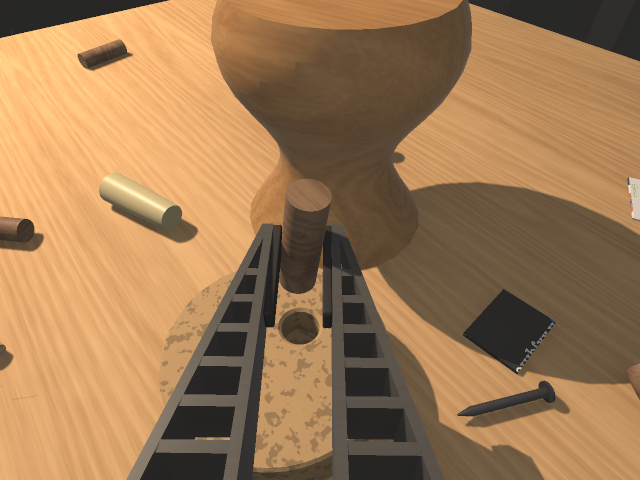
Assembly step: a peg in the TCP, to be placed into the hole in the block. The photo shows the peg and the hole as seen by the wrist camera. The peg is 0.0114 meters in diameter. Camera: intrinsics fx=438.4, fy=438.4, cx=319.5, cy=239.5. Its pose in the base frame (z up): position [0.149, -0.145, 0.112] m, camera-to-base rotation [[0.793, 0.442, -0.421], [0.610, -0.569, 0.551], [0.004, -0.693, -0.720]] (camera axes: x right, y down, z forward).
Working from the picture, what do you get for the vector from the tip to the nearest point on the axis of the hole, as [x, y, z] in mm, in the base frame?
[-0.9, 1.2, 0.0]
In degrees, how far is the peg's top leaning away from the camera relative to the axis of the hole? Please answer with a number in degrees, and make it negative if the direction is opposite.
-4
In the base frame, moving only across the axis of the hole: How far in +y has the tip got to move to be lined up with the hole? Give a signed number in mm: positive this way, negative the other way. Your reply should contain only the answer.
1
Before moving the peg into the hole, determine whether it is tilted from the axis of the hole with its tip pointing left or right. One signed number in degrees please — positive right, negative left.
-6
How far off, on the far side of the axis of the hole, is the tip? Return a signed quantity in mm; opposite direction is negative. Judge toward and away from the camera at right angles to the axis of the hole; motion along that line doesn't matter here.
-1
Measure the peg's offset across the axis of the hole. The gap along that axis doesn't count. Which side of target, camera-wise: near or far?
Near.
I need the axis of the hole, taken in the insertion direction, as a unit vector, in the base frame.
[0.00, 0.00, -1.00]
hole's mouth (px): (300, 326)
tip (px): (297, 278)
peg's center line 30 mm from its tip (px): (306, 210)
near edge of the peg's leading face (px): (298, 293)
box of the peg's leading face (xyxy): [278, 263, 315, 293]
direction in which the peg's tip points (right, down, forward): [-0.12, 0.64, 0.76]
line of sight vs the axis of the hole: 33 degrees
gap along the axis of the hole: 29 mm
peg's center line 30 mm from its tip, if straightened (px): (293, 204)
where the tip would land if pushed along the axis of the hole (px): (300, 329)
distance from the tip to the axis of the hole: 1 mm
